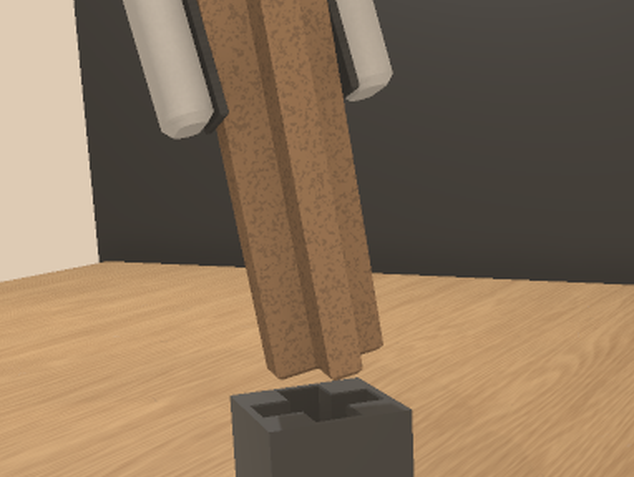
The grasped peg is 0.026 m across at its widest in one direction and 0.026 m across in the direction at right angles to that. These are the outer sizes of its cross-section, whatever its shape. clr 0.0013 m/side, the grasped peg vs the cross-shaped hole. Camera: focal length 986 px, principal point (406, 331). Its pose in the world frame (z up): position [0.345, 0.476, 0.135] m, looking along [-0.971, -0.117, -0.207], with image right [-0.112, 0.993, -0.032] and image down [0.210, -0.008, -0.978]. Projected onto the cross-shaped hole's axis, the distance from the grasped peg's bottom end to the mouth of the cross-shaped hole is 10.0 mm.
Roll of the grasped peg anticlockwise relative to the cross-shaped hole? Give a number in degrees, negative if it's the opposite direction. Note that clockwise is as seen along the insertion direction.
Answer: +1
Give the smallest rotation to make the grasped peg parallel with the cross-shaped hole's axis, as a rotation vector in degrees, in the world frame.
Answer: [-5, -10, 0]
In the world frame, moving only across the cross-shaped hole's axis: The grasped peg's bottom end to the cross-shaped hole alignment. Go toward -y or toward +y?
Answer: -y
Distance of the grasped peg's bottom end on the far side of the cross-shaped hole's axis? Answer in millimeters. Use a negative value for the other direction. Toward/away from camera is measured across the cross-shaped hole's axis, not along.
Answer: -1.2
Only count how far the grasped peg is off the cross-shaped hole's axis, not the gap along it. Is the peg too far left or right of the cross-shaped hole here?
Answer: right
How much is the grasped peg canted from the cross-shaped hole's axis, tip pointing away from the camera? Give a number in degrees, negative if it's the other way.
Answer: +9
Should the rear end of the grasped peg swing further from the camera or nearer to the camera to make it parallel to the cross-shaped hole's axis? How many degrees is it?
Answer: 9° further
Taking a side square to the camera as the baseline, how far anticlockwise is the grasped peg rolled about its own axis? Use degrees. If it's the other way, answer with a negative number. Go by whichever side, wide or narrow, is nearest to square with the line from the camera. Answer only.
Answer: +17
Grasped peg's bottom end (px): (326, 361)
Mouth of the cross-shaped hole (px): (317, 402)
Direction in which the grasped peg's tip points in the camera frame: [0.14, 0.92, 0.36]
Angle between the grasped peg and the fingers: 18°
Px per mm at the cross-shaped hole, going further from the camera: 1.2
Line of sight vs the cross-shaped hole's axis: 74°
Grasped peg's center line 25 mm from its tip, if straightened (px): (321, 252)
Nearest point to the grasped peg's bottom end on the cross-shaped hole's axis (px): (315, 360)
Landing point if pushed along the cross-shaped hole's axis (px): (328, 403)
